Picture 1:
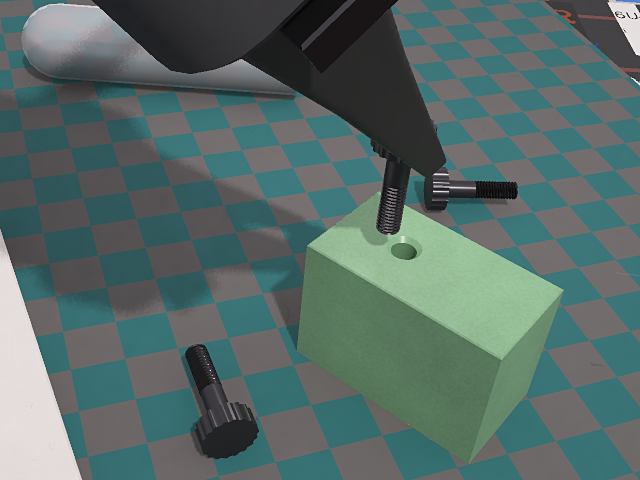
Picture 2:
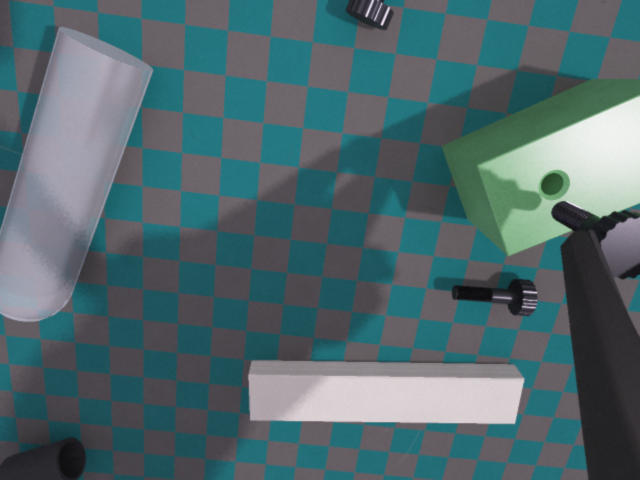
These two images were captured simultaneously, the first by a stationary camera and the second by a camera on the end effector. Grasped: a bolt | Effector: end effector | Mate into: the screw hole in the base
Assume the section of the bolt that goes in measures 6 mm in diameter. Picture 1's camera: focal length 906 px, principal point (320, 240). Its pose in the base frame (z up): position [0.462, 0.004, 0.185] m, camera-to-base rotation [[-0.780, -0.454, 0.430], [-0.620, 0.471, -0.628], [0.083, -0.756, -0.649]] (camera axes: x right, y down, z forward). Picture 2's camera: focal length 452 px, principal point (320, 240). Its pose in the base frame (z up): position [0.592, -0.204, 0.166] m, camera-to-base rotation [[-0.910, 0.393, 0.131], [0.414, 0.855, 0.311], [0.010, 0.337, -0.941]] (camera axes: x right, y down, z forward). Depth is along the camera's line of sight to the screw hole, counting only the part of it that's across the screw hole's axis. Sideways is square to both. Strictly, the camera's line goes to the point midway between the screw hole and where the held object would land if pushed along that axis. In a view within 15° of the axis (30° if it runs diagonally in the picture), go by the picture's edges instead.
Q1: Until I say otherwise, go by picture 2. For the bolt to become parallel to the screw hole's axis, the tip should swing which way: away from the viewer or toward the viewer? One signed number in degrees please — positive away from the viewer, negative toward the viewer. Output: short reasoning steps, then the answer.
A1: If it were straight, the bolt would be seen about 32° from end-on
It's seen about 32° from end-on
Its tail end leans 32 - 32 = 0°
So: 0
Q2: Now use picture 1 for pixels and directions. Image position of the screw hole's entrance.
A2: (404, 247)
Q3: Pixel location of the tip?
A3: (387, 227)
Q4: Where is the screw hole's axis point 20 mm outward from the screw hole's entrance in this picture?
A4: (416, 183)
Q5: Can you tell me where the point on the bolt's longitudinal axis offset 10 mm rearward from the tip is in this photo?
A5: (393, 195)
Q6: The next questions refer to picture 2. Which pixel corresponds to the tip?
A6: (561, 210)
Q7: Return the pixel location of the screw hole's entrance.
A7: (554, 185)
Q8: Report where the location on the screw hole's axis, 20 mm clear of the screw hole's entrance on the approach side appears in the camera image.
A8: (594, 203)
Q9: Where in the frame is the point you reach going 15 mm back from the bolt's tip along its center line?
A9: (592, 227)
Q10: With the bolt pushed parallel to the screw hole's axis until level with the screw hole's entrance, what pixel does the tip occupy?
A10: (548, 203)
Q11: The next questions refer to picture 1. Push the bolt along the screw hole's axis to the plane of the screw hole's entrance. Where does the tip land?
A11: (383, 251)
